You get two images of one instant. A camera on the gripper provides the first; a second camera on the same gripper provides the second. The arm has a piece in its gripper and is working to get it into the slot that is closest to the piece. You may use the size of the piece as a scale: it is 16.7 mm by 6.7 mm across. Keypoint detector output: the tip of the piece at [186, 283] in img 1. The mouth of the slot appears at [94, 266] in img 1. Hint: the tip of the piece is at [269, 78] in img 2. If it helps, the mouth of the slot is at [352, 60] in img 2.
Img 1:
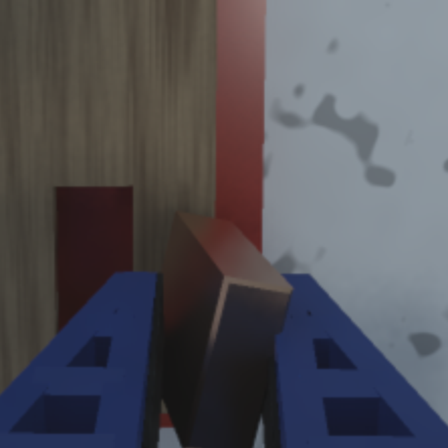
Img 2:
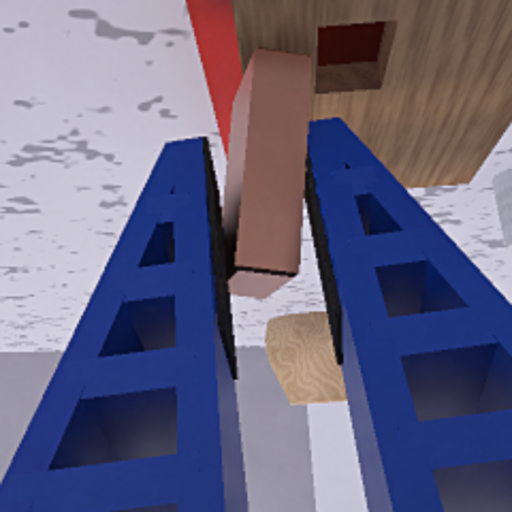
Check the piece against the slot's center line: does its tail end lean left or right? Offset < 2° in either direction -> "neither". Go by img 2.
Left
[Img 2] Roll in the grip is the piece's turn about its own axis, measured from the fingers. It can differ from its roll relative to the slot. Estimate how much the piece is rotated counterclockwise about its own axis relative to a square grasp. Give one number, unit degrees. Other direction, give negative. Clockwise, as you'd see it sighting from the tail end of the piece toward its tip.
-13
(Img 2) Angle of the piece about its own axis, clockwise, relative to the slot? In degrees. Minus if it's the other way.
13
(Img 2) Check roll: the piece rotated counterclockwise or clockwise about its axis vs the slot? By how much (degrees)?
13° clockwise
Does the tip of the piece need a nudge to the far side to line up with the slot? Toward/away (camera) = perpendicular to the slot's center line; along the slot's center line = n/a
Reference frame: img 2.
Yes
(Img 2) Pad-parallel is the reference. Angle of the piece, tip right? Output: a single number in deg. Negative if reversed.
12
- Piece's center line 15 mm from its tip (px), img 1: [213, 329]
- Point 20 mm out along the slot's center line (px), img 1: [84, 326]
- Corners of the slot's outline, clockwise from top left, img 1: [53, 186], [133, 185], [133, 344], [55, 345]
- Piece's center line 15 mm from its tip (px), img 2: [260, 193]
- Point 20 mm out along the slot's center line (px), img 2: [373, 212]
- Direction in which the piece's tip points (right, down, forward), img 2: [0.10, -0.91, 0.40]
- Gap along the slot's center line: 2.3 mm
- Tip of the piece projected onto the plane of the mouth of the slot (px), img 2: [268, 62]
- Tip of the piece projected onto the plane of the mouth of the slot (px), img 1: [185, 277]
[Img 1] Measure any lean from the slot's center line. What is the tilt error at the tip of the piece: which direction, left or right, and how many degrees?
Left, 9°
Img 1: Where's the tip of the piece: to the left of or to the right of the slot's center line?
Right
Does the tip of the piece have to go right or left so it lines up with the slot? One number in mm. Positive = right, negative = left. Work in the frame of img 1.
-10.8
